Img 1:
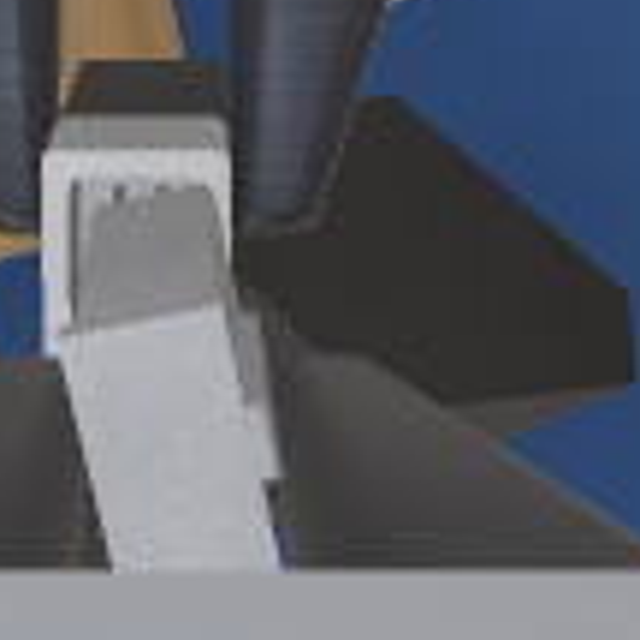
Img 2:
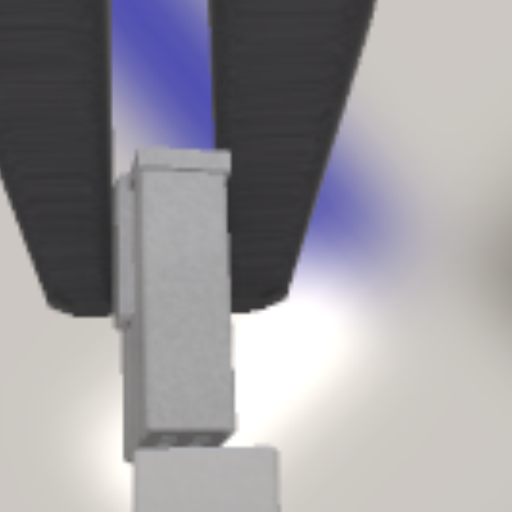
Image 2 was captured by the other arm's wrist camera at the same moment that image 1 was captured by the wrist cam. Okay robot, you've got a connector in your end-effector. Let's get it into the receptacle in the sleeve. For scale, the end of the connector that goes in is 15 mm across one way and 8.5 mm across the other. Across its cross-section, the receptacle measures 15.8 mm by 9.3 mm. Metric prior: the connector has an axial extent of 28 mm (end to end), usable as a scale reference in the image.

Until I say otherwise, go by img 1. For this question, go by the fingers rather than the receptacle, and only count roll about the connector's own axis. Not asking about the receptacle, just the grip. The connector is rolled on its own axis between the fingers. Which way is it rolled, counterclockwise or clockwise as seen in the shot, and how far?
Counterclockwise, 12.4°
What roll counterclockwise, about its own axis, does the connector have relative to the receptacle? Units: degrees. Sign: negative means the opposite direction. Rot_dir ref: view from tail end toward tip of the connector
12.4
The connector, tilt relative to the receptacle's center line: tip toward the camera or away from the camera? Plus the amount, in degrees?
toward, 2.3°
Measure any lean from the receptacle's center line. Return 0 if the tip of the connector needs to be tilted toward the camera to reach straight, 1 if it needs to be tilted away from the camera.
1
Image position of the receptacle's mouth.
[136, 289]
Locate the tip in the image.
[174, 296]
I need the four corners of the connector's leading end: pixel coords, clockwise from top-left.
[88, 205], [211, 179], [257, 385], [138, 409]
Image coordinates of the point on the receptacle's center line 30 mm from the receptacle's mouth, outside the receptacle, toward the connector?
[115, 447]
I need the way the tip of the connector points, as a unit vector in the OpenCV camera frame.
[0.01, -0.24, 0.97]
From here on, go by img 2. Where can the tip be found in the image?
[177, 448]
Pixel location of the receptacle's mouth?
[205, 463]
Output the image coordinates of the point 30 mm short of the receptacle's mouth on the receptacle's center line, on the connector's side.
[198, 173]
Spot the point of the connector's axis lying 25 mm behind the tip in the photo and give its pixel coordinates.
[170, 210]
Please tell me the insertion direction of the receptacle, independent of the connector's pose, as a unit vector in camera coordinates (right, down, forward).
[0.02, 0.98, -0.20]
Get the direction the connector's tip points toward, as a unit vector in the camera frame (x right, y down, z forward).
[0.03, 0.97, -0.24]
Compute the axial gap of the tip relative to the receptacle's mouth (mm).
1.5 mm
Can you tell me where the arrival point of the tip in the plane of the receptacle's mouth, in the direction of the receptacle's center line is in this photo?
[177, 464]
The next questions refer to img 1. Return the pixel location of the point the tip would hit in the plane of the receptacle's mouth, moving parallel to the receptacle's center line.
[174, 290]
